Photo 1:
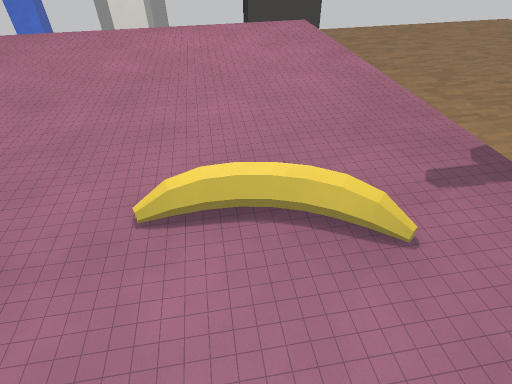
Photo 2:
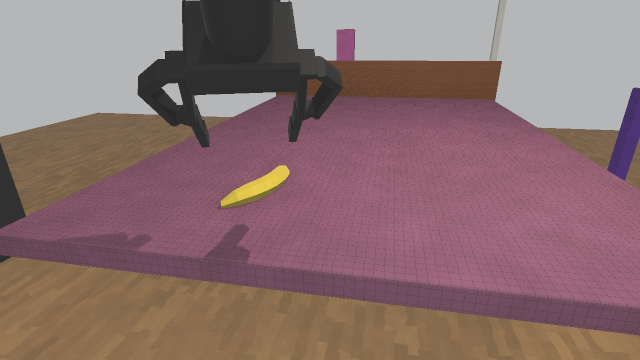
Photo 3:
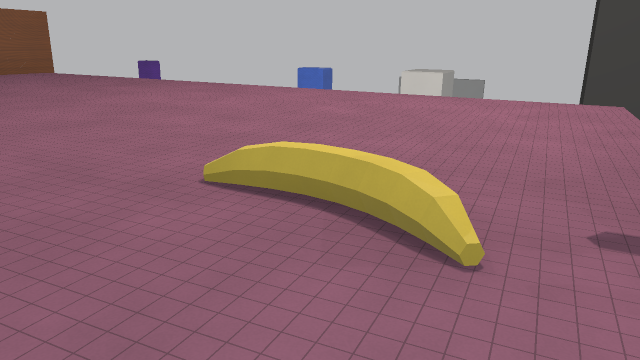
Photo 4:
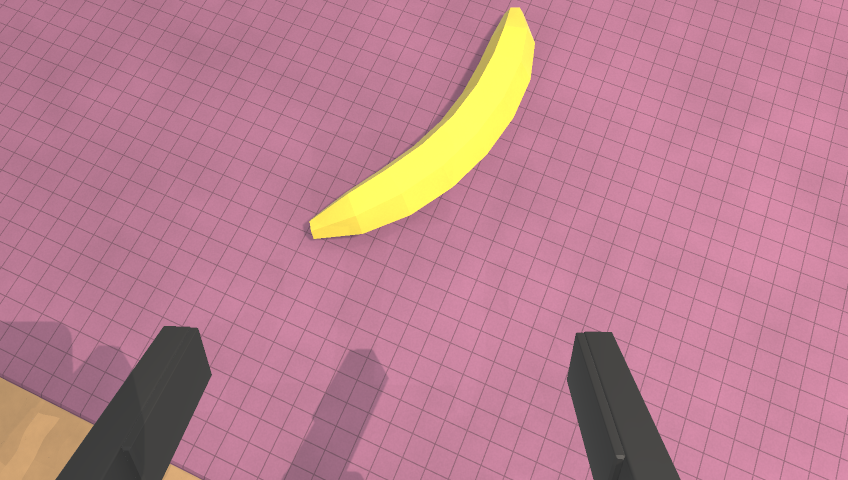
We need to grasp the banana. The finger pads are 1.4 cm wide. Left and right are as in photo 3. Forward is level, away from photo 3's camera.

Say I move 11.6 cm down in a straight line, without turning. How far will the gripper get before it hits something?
About 10.1 cm
